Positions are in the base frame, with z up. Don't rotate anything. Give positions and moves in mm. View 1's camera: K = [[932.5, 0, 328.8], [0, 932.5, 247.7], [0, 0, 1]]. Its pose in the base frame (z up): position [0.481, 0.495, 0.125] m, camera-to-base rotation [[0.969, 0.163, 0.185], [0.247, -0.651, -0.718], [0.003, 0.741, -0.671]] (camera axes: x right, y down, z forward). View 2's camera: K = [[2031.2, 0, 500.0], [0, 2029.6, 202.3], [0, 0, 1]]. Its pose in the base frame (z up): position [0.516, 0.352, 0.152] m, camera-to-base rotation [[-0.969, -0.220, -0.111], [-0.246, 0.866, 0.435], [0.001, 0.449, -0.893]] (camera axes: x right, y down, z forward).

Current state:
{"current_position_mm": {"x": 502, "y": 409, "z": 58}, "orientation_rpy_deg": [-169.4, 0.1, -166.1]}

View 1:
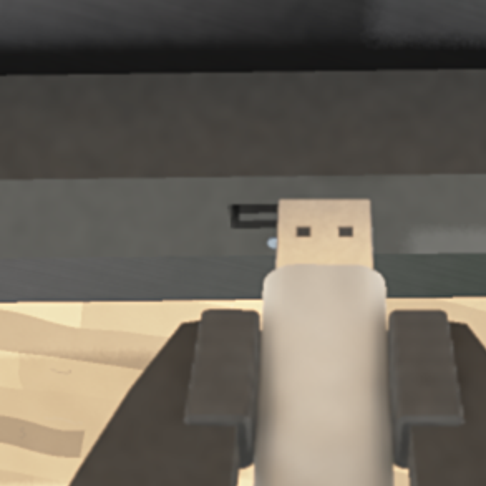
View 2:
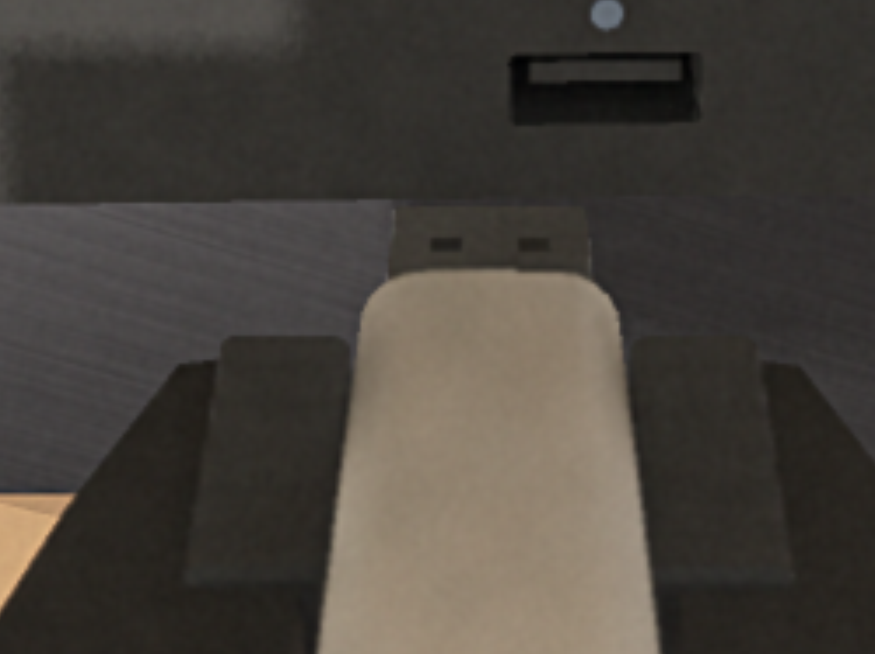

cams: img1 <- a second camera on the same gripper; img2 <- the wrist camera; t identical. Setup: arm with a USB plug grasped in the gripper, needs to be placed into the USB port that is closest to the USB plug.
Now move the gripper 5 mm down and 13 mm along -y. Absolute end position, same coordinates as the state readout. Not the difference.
{"x": 502, "y": 396, "z": 53}
